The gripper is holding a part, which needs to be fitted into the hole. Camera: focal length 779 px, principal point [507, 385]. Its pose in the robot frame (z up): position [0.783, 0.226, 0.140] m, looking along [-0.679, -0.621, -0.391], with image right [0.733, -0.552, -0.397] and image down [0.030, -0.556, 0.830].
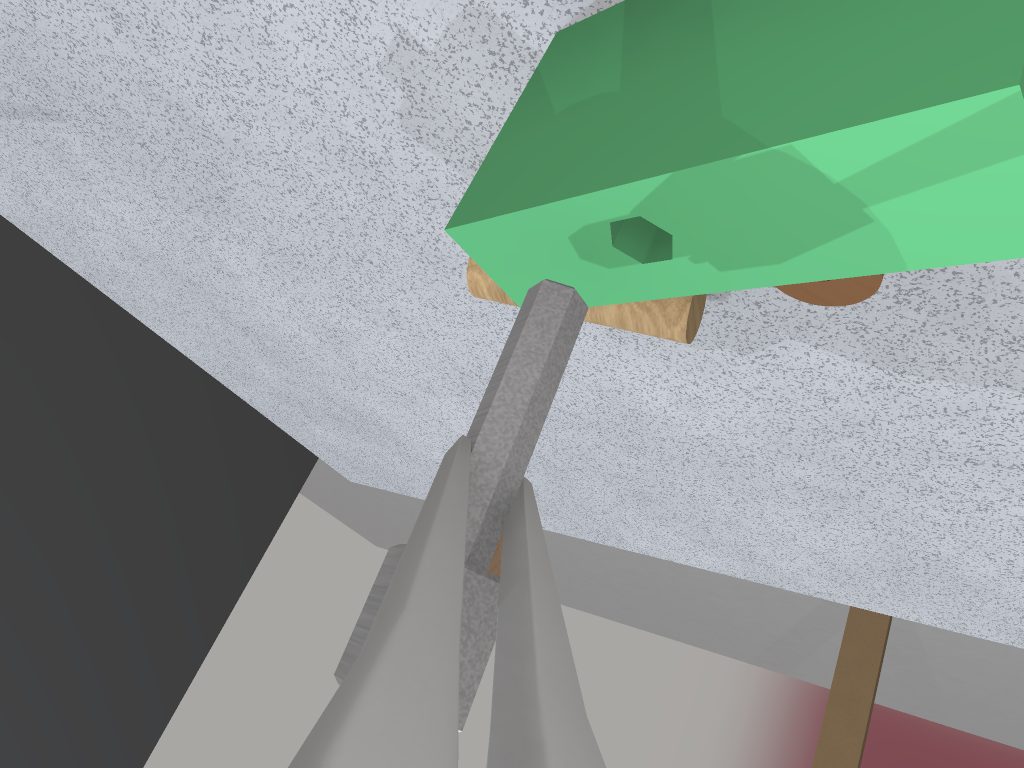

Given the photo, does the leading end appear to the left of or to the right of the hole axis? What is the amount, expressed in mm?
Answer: Left, 8.9 mm

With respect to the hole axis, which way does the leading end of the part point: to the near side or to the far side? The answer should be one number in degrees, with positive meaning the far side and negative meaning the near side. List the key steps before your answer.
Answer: If it were straight, the part would be seen about 59° from end-on
It's seen about 62° from end-on
Its back end leans 62 - 59 = 3° to the far side, so its leading end points to the near side
Answer: -3

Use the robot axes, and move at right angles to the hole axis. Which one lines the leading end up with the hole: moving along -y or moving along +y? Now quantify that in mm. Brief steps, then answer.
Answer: Move right ≈ 8.9 mm, along [0.71, -0.70, 0.00]
Move to the far side ≈ -11.0 mm, along [-0.70, -0.71, 0.00]
y: 8.9 × -0.7 + -11.0 × -0.71 = 1.6 mm
Answer: +y, 1.6 mm

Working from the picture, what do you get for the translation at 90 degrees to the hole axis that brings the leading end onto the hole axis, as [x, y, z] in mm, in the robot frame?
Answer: [14.1, 1.5, 0.0]

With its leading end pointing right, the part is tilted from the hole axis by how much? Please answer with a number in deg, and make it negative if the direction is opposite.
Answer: -3

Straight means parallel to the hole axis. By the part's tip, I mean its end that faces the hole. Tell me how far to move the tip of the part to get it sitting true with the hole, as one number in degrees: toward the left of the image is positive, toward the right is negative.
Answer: -3°

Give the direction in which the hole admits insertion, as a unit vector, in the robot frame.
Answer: [0.00, 0.00, -1.00]

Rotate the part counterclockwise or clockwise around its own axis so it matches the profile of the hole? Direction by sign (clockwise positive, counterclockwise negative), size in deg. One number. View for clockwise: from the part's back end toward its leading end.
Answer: 20

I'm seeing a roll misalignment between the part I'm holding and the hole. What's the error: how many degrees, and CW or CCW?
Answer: 20° CCW

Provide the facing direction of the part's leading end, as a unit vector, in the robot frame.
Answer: [0.00, 0.07, -1.00]

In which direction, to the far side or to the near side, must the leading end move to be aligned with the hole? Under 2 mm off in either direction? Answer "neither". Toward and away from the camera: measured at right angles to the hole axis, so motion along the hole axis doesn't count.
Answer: Near side
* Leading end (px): [559, 295]
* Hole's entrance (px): [641, 241]
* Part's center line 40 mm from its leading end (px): [475, 503]
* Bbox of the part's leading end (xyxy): [535, 280, 584, 309]
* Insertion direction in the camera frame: [0.40, -0.83, 0.39]
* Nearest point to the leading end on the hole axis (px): [622, 285]
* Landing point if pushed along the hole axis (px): [579, 253]
